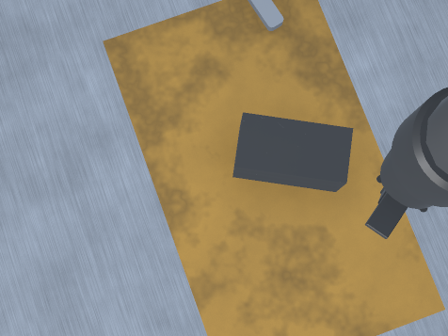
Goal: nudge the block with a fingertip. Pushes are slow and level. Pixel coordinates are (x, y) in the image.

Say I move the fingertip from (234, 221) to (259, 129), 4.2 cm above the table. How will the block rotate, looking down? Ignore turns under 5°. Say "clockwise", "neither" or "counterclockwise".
clockwise
